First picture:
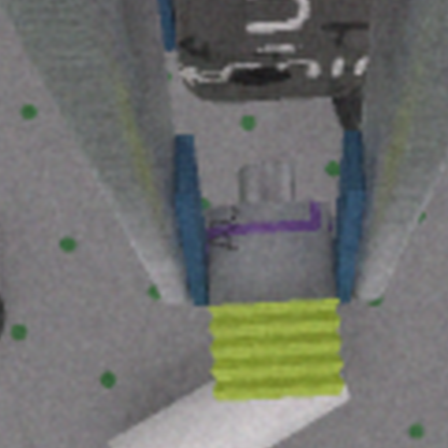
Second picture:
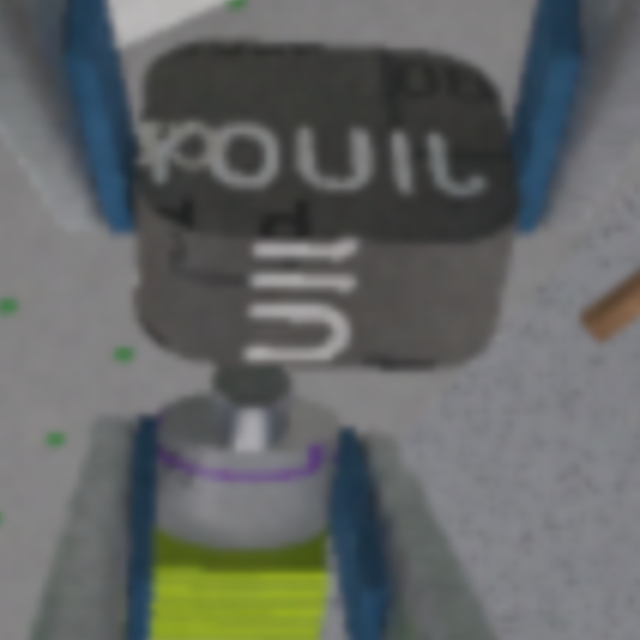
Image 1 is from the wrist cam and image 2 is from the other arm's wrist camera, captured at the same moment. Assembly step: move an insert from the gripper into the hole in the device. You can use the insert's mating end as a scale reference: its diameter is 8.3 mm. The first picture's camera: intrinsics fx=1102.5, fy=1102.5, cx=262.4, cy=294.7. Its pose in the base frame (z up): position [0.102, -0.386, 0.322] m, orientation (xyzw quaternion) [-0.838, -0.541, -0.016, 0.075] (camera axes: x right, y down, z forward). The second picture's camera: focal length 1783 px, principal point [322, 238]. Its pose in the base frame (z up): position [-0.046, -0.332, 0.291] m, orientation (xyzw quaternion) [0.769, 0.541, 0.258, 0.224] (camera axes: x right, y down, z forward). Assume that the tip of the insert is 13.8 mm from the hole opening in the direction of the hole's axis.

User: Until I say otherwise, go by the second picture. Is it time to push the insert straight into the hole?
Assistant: Yes. It's lined up and straight, so push it straight in.
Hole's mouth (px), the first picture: [260, 76]
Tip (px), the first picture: [265, 168]
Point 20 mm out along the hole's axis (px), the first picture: [267, 209]
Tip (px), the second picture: [252, 380]
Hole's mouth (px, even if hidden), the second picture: [261, 275]
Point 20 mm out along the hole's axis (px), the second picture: [248, 424]
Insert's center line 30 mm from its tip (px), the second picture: [236, 575]
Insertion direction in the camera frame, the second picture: [0.08, -0.77, -0.63]
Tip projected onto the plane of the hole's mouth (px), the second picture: [261, 274]
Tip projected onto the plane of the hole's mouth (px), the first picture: [260, 76]

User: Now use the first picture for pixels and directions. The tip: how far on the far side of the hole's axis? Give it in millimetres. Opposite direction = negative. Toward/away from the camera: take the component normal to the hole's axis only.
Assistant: 0.1
